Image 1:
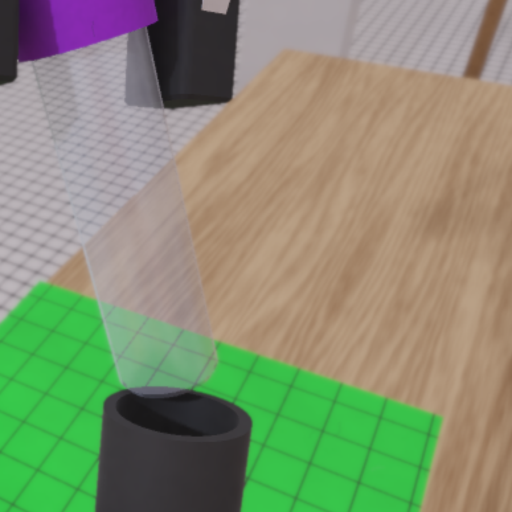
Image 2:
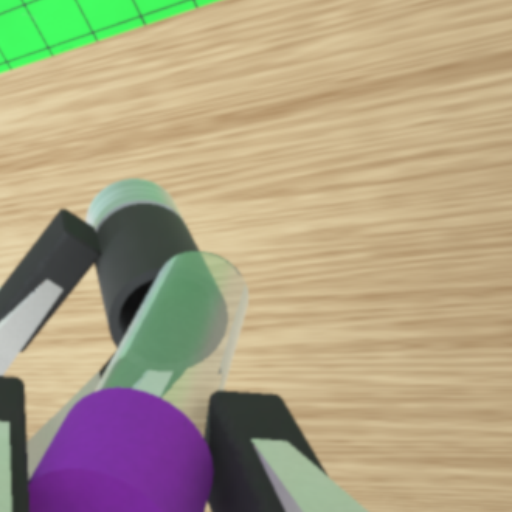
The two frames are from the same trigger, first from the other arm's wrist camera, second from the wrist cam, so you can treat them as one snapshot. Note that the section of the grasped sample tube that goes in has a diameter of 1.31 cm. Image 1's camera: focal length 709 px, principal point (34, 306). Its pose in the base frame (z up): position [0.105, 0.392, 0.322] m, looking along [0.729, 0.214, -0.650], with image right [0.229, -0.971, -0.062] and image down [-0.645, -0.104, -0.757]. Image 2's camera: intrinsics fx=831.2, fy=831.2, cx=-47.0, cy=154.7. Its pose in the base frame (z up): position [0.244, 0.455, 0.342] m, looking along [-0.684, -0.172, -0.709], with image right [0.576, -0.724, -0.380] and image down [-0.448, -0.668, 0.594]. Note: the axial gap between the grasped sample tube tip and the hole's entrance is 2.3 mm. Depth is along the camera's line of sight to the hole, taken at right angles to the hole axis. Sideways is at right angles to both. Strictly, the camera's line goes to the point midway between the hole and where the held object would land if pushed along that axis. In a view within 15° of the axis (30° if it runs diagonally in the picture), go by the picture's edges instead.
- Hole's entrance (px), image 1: (176, 411)
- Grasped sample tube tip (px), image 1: (169, 373)
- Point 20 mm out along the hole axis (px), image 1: (193, 249)
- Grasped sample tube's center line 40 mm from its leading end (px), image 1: (93, 68)
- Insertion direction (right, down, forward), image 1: [-0.05, 0.97, 0.23]
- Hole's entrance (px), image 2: (167, 320)
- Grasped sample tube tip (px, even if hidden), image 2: (202, 290)
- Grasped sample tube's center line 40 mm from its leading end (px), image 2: (140, 440)
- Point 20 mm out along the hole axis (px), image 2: (195, 397)
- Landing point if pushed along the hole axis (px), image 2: (199, 282)
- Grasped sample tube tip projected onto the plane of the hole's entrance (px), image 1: (167, 389)

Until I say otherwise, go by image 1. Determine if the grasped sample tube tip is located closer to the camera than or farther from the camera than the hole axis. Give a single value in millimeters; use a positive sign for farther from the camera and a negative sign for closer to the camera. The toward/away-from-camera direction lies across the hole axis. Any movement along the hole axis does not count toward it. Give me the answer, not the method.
+7.6

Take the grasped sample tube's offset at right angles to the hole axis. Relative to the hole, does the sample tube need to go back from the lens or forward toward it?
Forward toward the lens, 7.6 mm.

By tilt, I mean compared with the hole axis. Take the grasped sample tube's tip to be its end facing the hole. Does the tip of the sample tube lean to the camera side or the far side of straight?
It leans to the far side, by 14°.

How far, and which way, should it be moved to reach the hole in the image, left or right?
1.4 mm right

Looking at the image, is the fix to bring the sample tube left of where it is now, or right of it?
The fix is to bring it right.

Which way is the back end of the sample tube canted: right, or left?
It's canted left.

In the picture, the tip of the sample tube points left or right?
right

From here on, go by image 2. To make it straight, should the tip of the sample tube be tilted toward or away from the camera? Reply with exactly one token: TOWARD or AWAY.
TOWARD
